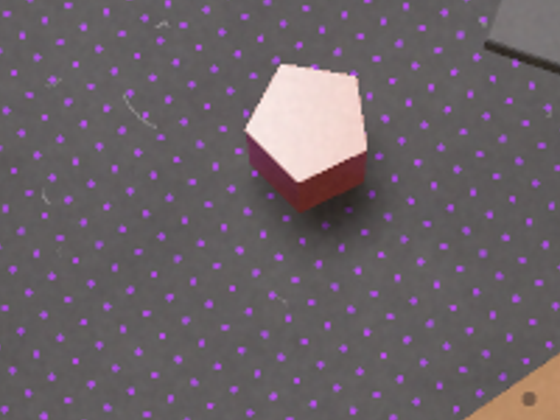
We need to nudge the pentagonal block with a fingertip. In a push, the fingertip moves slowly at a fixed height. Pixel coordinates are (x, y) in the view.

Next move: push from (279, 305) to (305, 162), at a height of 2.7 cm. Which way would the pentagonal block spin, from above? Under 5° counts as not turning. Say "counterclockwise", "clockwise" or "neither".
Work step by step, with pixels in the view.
In the view, it goes mostly up.
The center of mass is at (309, 137). Projected to the push's height, it's at (309, 131).
The push's line passes through the center of mass.
Pushing up, through the center of mass, slides it with almost no turn.
Answer: neither
